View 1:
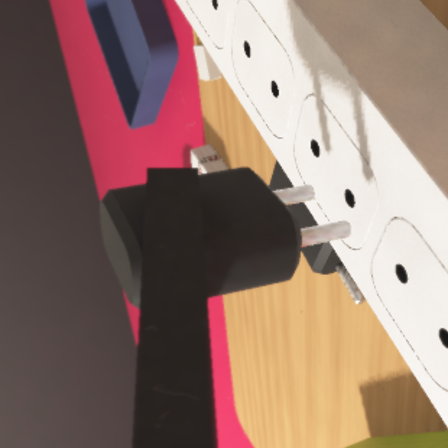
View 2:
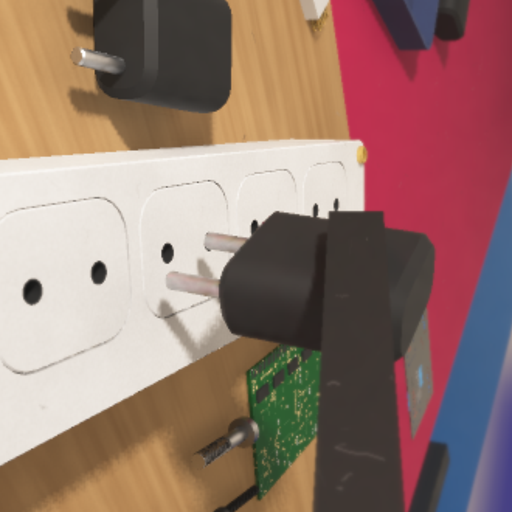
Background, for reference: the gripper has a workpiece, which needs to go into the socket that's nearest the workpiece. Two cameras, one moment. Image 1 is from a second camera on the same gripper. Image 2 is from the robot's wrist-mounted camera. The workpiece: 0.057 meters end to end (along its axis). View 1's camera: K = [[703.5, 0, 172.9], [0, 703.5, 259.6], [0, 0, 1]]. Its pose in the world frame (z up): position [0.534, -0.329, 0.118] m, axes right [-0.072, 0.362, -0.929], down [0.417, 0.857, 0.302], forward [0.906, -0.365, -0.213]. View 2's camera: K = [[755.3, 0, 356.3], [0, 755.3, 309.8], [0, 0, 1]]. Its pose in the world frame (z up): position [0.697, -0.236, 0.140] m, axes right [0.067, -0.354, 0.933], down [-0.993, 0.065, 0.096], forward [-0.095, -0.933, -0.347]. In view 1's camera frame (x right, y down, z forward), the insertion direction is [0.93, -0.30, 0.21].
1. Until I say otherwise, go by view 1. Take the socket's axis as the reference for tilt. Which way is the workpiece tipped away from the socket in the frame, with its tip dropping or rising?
dropping
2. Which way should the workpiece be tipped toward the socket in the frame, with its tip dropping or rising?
rising
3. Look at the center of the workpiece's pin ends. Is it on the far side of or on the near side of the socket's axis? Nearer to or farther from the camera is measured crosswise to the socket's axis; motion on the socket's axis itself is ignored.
near side
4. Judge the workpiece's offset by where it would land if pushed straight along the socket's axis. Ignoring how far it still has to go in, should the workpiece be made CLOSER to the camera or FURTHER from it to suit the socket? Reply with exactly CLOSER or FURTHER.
FURTHER
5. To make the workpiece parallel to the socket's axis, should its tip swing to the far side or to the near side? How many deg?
near side, 2.4°
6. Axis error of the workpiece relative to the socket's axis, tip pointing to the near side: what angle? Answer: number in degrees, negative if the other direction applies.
-2.4
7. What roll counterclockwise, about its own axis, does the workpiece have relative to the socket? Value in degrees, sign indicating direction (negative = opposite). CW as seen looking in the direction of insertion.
19.7
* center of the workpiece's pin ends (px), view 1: (329, 209)
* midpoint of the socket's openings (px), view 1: (332, 172)
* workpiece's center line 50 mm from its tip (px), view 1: (142, 245)
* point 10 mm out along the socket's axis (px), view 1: (298, 183)
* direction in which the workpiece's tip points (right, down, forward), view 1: [0.95, -0.19, 0.25]
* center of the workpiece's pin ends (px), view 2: (188, 259)
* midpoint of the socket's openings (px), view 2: (189, 247)
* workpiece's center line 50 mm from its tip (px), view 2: (389, 293)
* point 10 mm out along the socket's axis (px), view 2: (223, 249)
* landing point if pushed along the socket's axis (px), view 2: (163, 257)
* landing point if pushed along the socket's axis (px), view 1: (353, 201)
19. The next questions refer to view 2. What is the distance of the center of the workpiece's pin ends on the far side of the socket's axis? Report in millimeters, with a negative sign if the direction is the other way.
-10.8
